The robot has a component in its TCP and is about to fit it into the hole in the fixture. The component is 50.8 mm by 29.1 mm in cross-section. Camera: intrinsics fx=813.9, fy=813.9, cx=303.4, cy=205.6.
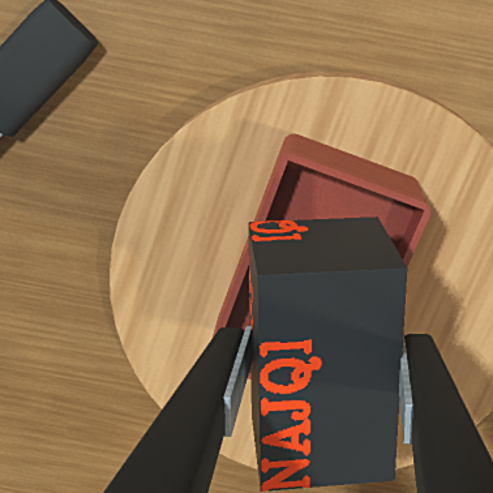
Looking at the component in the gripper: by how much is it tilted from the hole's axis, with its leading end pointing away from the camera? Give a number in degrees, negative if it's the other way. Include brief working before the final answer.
Leading end at [312, 319]
20 mm back along its center line: [325, 366]
If it were straight, that would be at [311, 360]
The difference has a component of 5.7 px away from the camera
At about 4.27 px/mm, that's 5.7 / 4.27 = 1.3 mm
Its back end leans asin(1.3 / 20) = 4° that way, so its leading end points toward the camera
Answer: -4
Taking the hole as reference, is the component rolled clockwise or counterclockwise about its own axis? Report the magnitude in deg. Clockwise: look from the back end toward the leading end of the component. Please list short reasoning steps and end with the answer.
Across its leading end, its midline runs from [249, 323] to [373, 316]
Matched to the hole, that would run from [253, 304] to [368, 335]
So it's rolled about 20° counterclockwise
Answer: 20° counterclockwise
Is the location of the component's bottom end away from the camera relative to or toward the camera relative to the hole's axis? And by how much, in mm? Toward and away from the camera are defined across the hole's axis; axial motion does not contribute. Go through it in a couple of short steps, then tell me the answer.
Leading end at [312, 319], hole at [315, 287]
Gap along the axis ≈ 15.8 mm
Pushed straight in, it lands at [312, 293]
Its miss has a component of 5.6 px away from the camera
Scale that way ≈ 3.68 px/mm
Offset = 5.6 / 3.68 = 1.5 mm
Answer: 1.5 mm away
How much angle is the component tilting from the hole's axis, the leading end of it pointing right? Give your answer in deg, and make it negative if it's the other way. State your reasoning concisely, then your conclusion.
Leading end at [312, 319]
20 mm back along its center line: [325, 366]
If it were straight, that would be at [311, 360]
The difference has a component of 14.3 px right
At about 4.75 px/mm, that's 14.3 / 4.75 = 3.0 mm
Its back end leans asin(3.0 / 20) = 9° that way, so its leading end points left
Answer: -9
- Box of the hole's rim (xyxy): [212, 160, 424, 403]
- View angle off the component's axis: 30°
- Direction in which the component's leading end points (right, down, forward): [-0.13, -0.36, 0.92]
